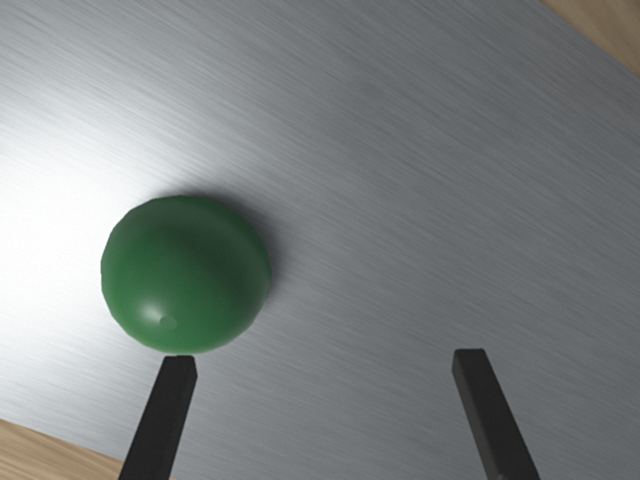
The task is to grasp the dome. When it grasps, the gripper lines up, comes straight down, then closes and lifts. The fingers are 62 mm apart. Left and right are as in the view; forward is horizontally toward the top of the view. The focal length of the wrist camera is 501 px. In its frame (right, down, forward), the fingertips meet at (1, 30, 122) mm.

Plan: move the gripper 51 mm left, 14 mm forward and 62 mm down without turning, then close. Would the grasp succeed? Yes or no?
No

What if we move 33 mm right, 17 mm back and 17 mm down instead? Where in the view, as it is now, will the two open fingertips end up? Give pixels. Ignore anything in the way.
(329, 367) and (543, 362)

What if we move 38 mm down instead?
(222, 279) and (422, 274)

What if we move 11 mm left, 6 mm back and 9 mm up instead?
(146, 410) and (412, 404)

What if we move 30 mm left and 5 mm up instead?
(64, 381) and (329, 375)

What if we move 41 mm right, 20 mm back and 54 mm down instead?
(349, 300) and (523, 296)

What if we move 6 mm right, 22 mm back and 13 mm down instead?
(237, 393) and (453, 388)

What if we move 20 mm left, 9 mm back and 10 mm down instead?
(132, 365) and (363, 360)

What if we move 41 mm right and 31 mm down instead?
(354, 290) and (562, 285)
